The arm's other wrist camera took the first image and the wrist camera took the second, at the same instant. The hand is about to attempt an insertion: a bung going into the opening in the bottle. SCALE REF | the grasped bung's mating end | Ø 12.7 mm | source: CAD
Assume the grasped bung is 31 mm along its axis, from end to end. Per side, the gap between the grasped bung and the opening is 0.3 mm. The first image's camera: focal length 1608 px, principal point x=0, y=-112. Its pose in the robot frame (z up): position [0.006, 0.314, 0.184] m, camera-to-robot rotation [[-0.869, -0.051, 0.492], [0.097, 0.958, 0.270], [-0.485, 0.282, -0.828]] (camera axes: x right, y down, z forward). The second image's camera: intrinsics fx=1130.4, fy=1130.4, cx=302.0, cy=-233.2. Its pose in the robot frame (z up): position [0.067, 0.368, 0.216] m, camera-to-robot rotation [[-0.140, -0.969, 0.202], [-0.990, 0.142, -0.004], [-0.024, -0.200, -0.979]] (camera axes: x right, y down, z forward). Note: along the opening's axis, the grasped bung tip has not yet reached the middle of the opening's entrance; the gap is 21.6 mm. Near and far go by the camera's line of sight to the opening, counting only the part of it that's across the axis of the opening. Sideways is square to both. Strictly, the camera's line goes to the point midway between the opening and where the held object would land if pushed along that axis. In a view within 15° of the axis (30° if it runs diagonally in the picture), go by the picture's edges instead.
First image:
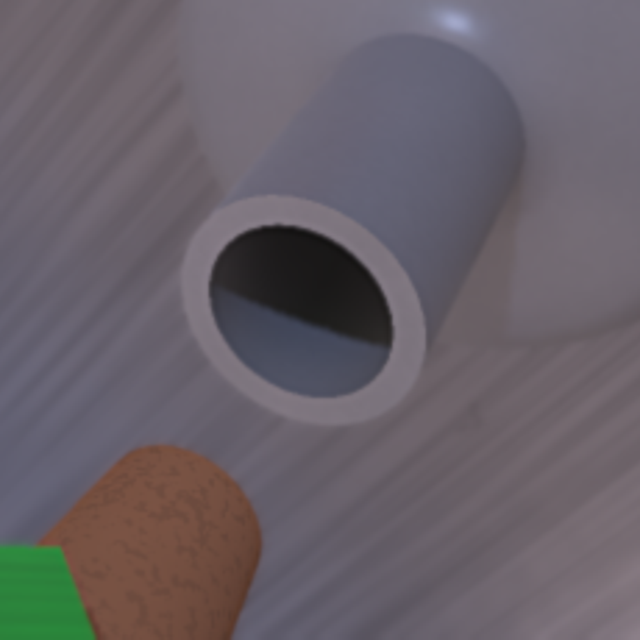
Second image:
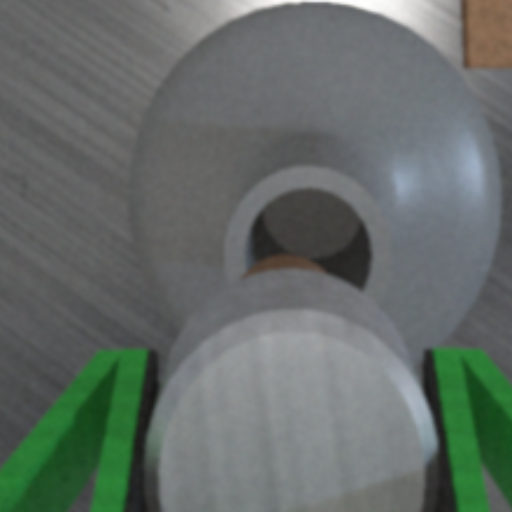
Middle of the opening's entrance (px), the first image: x=298, y=312

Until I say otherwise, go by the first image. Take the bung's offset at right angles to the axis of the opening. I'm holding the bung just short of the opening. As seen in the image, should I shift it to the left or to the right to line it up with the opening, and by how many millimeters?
To the left, 1 mm

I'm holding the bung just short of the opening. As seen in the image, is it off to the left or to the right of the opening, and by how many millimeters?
To the right, 1 mm

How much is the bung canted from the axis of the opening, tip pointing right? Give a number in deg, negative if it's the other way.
0
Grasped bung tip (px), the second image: x=285, y=315
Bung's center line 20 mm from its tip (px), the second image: x=289, y=404
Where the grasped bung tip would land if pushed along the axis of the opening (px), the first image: x=302, y=333
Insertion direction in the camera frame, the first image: [0.49, -0.28, 0.83]
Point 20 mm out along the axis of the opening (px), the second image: x=303, y=305
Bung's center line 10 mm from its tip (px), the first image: x=112, y=629

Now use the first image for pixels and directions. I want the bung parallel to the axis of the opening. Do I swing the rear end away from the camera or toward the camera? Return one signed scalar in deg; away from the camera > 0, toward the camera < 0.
+3

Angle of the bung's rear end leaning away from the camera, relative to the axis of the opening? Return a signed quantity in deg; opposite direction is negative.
-3
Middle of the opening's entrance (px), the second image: x=308, y=254
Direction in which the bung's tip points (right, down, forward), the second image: [-0.03, 0.18, 0.98]
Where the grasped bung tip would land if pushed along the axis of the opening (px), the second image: x=293, y=259

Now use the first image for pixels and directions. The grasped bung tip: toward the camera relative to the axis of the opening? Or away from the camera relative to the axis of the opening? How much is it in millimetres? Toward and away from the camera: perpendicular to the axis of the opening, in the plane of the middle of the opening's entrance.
1 mm away
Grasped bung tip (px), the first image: x=181, y=521
